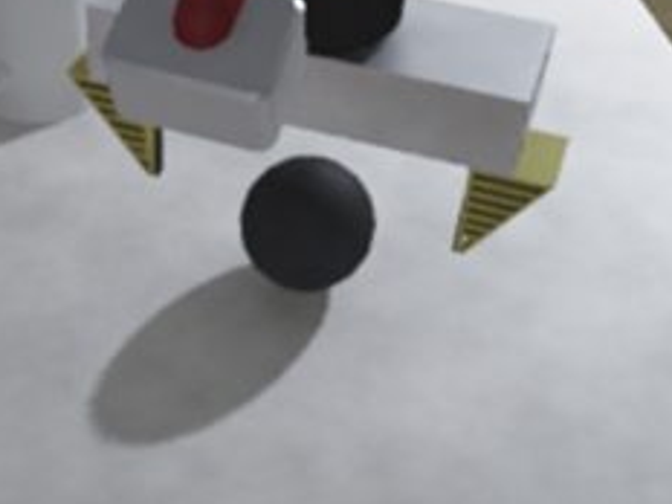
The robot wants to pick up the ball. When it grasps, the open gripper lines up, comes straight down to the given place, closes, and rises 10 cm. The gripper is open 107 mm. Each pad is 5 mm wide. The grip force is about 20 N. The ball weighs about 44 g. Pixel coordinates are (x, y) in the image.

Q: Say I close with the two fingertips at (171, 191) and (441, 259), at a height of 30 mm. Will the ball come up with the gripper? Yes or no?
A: Yes
